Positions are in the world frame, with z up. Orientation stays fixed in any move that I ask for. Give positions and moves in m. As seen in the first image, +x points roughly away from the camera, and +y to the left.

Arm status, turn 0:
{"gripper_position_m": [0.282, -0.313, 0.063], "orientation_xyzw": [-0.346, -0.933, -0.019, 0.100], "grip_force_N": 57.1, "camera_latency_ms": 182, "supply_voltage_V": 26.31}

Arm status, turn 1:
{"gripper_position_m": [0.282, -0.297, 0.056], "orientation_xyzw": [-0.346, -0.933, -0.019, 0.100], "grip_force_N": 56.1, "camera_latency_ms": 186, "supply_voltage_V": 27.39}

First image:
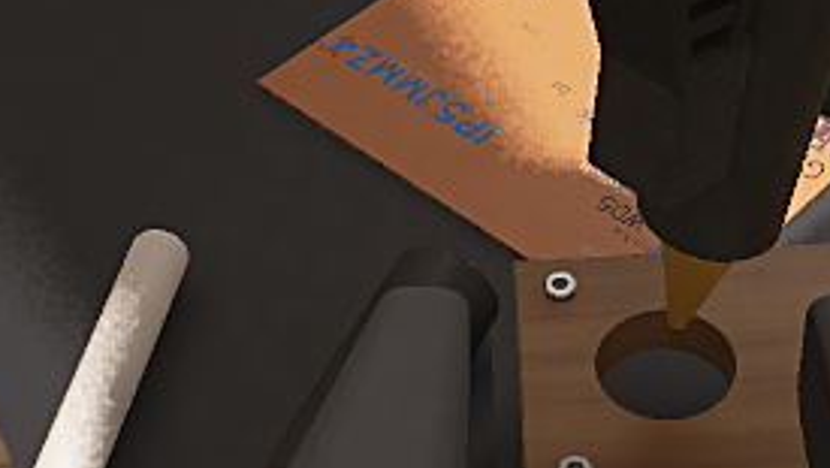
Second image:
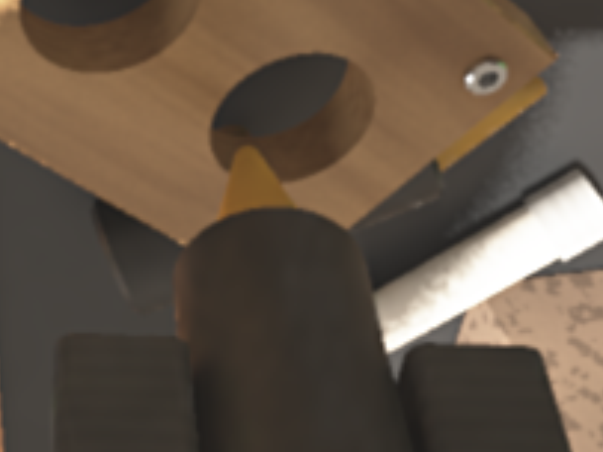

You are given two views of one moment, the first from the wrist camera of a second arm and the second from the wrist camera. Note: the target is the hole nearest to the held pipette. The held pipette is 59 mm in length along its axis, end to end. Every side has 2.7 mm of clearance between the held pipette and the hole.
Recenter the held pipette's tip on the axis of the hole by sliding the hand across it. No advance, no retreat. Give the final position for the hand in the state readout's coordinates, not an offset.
[0.277, -0.296, 0.056]
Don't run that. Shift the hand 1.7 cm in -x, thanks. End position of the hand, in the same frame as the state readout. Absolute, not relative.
[0.265, -0.297, 0.056]
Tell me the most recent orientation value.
[-0.346, -0.933, -0.019, 0.100]
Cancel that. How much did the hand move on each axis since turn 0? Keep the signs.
[0.000, 0.016, -0.007]
